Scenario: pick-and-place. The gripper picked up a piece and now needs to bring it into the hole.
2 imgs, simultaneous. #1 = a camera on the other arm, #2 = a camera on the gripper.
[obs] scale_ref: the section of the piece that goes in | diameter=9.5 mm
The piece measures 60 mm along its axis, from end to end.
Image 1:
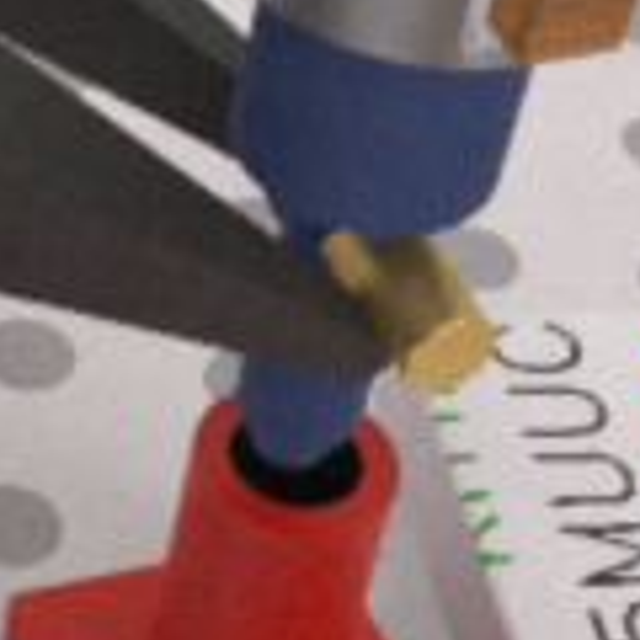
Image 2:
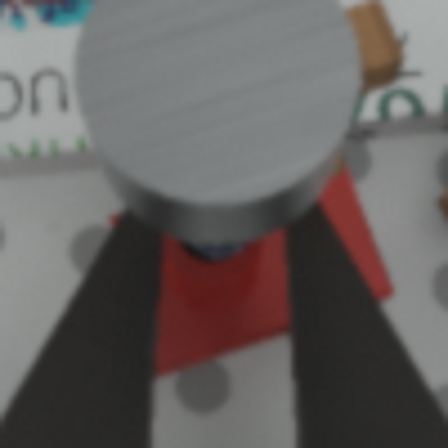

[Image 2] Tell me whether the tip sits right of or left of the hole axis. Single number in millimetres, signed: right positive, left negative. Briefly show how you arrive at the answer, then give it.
Tip at (219, 232), hole at (211, 228)
Gap along the axis ≈ 2.7 mm
Pushed straight in, it lands at (219, 236)
Its miss has a component of 8.4 px right
Scale that way ≈ 6.81 px/mm
Offset = 8.4 / 6.81 = 1.2 mm
Final answer: 1.2
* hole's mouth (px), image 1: (296, 457)
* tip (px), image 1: (288, 443)
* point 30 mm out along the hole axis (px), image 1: (376, 150)
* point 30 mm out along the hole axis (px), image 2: (208, 167)
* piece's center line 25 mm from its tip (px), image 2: (218, 182)
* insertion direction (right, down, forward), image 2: [0.00, 0.29, 0.96]
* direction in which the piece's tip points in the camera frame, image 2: [0.00, 0.29, 0.96]
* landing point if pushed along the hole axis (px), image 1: (281, 468)
